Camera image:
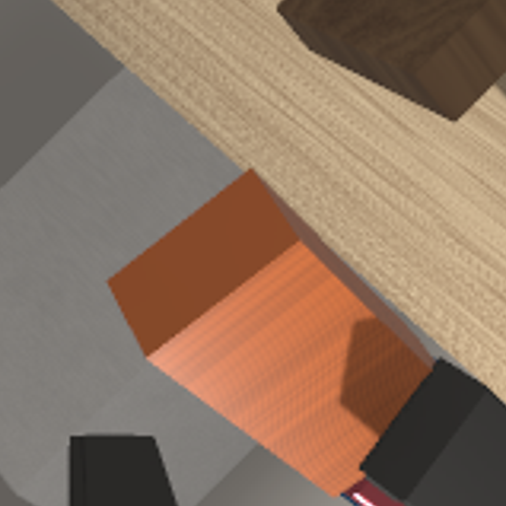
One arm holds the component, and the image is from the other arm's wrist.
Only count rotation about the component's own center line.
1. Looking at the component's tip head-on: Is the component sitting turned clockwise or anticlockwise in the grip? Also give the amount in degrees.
19 degrees clockwise

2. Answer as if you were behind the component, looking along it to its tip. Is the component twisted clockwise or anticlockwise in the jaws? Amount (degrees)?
19 degrees anticlockwise

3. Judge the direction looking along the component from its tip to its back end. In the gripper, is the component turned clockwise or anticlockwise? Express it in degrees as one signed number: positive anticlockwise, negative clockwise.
-19

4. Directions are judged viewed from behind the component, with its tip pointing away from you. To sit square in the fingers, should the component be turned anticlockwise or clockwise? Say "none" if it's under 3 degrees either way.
Clockwise
